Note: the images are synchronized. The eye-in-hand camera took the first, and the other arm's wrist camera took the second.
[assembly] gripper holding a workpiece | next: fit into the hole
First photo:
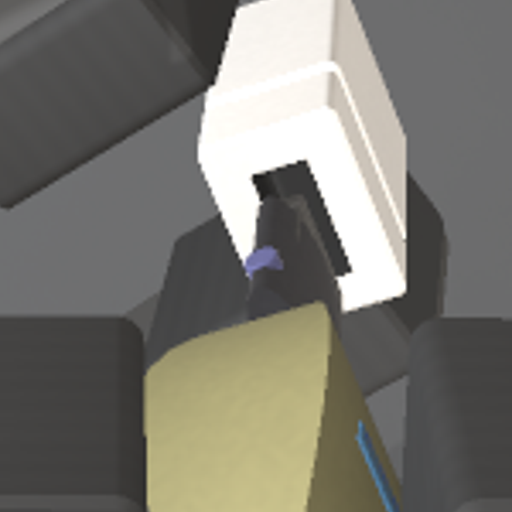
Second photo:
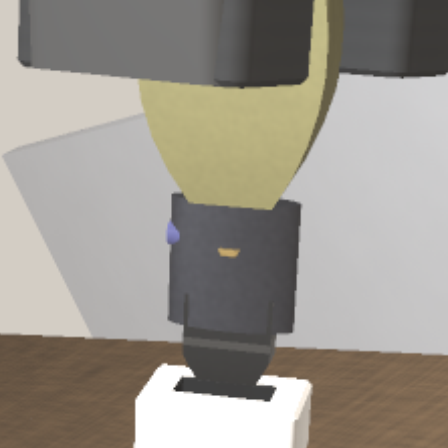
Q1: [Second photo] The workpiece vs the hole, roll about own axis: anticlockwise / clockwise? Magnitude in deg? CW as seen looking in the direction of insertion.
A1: 0.0°
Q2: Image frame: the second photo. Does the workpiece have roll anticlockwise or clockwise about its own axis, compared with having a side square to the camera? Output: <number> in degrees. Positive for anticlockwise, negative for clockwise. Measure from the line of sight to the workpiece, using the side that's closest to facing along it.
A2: -10.3
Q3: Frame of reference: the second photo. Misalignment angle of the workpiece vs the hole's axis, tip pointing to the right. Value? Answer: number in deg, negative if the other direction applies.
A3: -0.1
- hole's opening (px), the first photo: [302, 224]
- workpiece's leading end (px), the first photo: [302, 233]
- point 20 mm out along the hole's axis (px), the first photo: [290, 385]
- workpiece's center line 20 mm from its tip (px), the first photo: [289, 397]
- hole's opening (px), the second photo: [225, 388]
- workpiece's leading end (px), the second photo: [227, 378]
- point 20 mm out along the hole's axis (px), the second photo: [234, 171]
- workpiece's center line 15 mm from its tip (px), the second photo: [235, 217]
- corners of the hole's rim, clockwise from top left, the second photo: [183, 376], [275, 386], [268, 400], [174, 390]
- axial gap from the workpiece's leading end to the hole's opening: 1.0 mm
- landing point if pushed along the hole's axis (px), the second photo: [227, 388]
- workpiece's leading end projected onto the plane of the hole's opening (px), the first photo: [303, 226]
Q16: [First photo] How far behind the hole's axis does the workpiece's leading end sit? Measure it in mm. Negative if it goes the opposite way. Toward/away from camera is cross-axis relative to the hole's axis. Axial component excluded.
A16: 0.2
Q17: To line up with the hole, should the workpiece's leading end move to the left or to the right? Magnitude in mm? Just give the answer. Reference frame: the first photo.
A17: 0.1 mm left
